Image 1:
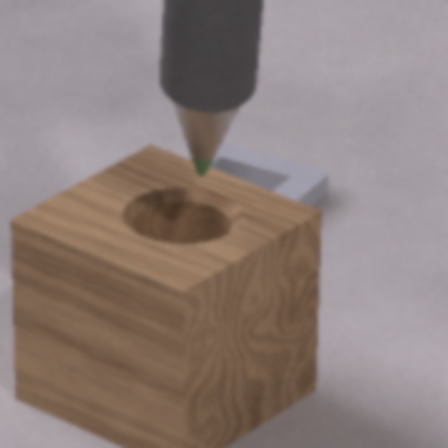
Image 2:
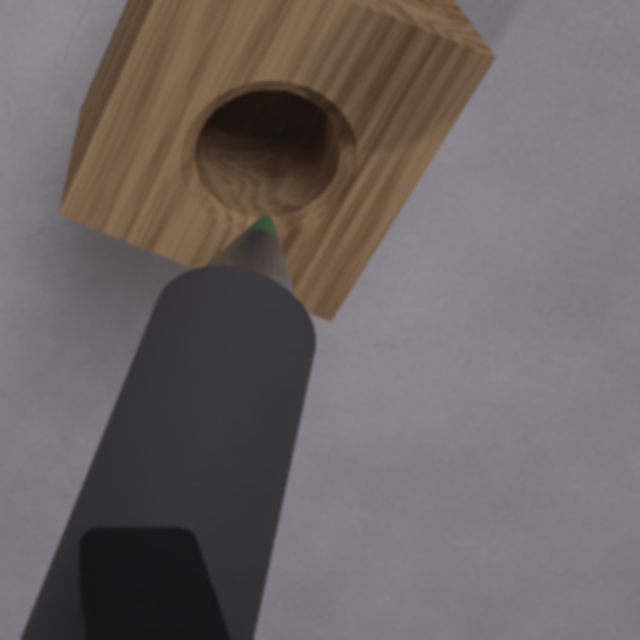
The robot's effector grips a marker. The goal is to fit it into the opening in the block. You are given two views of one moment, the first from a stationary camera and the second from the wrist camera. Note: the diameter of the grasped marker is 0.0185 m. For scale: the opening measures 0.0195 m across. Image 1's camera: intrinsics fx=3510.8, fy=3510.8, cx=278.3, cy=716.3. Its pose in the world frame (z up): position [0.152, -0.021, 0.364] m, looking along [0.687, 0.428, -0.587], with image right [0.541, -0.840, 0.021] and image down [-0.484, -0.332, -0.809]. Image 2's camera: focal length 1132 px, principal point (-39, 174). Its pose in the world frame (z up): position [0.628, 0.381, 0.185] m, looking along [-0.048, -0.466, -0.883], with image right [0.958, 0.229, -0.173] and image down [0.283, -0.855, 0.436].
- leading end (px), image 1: (201, 173)
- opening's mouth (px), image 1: (182, 215)
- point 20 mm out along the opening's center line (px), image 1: (182, 122)
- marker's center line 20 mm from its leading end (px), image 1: (207, 92)
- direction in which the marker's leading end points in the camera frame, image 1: [-0.07, 0.64, 0.76]
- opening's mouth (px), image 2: (267, 161)
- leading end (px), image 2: (266, 221)
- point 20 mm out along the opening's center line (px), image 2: (278, 231)
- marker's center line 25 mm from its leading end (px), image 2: (229, 343)
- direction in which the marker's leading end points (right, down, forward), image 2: [0.38, -0.52, 0.77]
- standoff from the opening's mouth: 0.010 m
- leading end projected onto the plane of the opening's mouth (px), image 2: (261, 187)
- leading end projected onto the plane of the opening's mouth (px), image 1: (201, 219)
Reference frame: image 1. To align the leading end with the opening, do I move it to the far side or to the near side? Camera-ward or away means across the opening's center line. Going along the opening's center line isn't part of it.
far side
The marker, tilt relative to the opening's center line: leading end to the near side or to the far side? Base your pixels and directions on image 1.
far side
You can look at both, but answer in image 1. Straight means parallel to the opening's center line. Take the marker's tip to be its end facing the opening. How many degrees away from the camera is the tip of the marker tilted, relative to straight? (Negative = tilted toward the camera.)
14°
